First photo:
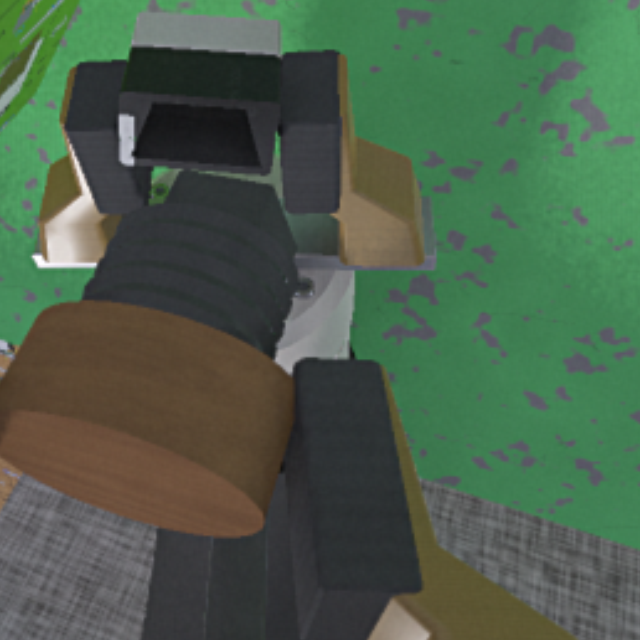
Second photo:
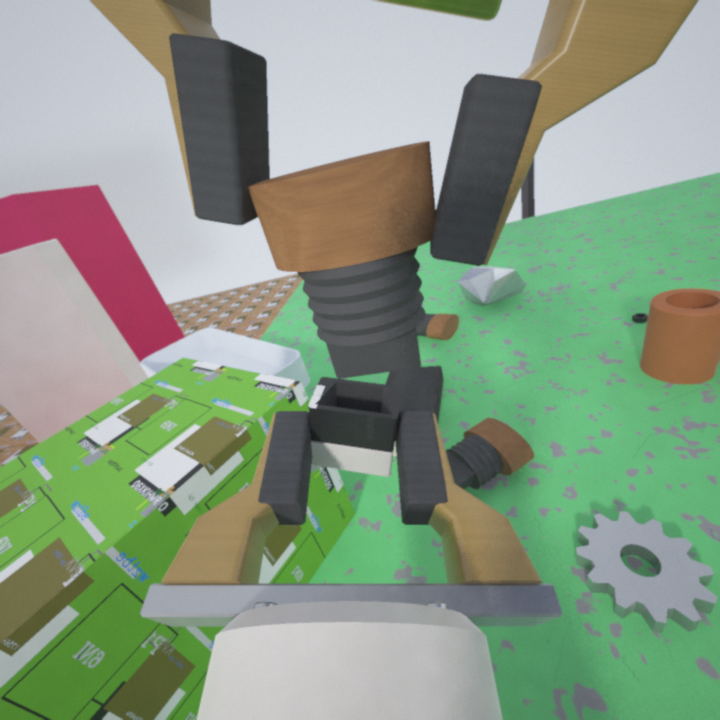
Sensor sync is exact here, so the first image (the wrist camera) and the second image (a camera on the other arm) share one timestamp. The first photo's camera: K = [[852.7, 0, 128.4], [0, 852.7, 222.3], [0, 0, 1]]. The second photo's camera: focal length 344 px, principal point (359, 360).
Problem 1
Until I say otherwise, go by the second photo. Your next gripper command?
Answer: Swing the gripped piece's tail end 14° to the right, pivoting on its leading end. Turn it 6° clockwise, as seen from its tail end. Move the gripped piece 6 mm to the left and 2 mm away from the viewer. Then push it straight in.
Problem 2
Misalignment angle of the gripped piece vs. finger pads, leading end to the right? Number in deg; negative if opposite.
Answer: 19
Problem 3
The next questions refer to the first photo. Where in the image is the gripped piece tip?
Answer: (228, 203)
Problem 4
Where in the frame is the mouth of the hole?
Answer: (197, 135)
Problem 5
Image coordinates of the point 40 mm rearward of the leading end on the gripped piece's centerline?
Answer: (138, 413)
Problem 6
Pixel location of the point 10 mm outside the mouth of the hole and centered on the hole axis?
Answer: (192, 173)
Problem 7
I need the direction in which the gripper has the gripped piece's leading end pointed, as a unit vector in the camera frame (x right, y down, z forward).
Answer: [0.36, -0.69, 0.63]
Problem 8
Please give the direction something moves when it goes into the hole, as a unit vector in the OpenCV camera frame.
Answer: [0.13, -0.70, 0.70]
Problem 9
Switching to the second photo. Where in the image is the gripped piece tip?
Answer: (378, 361)
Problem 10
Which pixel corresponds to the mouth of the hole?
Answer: (356, 396)
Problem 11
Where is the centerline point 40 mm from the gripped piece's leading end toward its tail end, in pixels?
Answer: (345, 210)
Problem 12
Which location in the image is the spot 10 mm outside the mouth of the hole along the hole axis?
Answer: (357, 369)
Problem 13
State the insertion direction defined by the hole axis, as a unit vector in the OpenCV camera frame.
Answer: [-0.04, 0.84, 0.55]
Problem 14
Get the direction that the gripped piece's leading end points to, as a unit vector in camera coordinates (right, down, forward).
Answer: [0.21, 0.82, 0.54]
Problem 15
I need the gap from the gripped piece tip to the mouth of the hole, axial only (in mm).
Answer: 15 mm
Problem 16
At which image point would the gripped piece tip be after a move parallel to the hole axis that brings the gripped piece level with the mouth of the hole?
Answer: (375, 402)
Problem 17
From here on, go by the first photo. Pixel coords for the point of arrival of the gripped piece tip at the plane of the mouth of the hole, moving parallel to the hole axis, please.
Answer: (232, 144)
